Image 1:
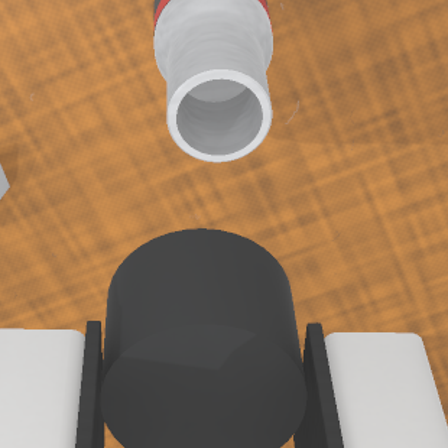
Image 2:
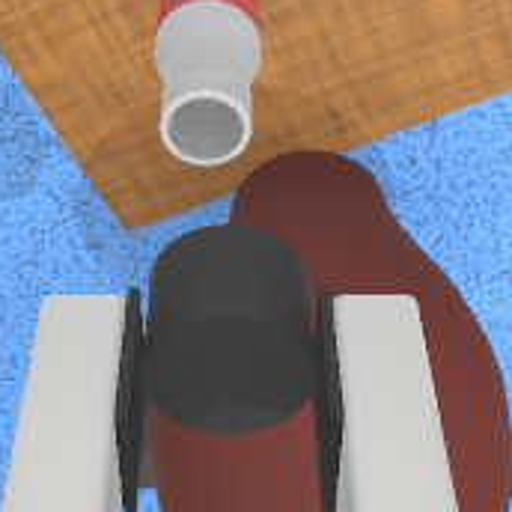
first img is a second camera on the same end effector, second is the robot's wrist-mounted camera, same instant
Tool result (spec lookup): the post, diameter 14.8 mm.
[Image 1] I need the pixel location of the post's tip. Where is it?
(219, 118)
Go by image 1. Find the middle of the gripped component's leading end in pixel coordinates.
(199, 302)
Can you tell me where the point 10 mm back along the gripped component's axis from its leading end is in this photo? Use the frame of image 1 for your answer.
(201, 361)
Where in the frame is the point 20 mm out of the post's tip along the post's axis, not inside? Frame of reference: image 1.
(225, 195)
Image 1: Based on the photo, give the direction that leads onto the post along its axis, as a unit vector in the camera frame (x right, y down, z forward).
[0.03, -0.61, 0.79]
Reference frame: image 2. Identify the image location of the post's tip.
(205, 129)
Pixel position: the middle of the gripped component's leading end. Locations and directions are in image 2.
(229, 283)
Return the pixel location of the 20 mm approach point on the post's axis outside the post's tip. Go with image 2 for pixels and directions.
(203, 208)
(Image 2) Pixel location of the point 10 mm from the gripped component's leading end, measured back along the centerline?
(229, 339)
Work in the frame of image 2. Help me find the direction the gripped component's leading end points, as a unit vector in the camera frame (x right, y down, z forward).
[0.00, -0.61, 0.79]
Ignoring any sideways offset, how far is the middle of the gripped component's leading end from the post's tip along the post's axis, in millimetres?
38.4 mm
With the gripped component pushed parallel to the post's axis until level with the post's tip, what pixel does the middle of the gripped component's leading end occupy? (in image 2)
(229, 117)
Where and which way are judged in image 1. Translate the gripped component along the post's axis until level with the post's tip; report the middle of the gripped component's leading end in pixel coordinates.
(192, 133)
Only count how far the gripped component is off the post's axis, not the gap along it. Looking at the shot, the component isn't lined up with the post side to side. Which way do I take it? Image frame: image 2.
Left
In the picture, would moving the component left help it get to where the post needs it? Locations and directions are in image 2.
Yes
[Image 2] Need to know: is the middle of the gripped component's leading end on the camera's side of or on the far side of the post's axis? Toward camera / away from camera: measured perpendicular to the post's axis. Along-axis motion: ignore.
camera's side
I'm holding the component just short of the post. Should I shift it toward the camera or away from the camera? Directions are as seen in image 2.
I should shift it away from the camera.
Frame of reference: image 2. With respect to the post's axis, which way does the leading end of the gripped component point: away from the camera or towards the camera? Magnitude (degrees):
0°
